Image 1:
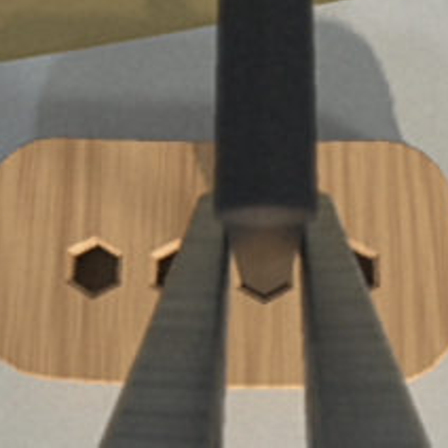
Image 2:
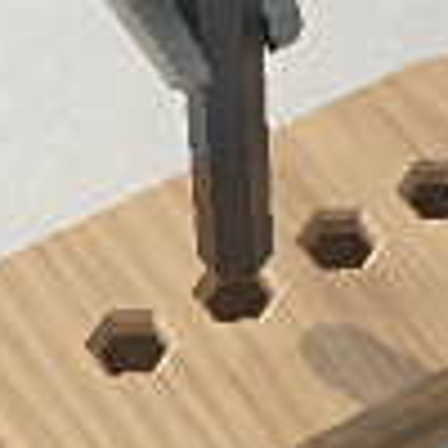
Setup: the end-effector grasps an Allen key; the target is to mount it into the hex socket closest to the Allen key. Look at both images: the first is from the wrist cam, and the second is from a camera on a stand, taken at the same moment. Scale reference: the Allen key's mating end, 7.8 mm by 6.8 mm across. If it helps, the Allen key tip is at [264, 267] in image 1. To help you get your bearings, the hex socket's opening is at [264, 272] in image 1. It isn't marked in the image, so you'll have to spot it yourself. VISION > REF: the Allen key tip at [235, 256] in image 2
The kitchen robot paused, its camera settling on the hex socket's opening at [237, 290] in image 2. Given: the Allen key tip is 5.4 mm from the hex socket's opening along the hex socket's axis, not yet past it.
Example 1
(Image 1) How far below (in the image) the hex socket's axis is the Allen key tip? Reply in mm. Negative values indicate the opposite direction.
0.0
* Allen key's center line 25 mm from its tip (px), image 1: [264, 243]
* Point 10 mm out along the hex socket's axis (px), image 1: [264, 264]
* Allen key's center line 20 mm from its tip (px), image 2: [227, 126]
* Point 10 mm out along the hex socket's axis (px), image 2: [234, 227]
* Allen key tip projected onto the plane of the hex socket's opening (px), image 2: [237, 290]
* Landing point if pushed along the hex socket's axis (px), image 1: [264, 271]
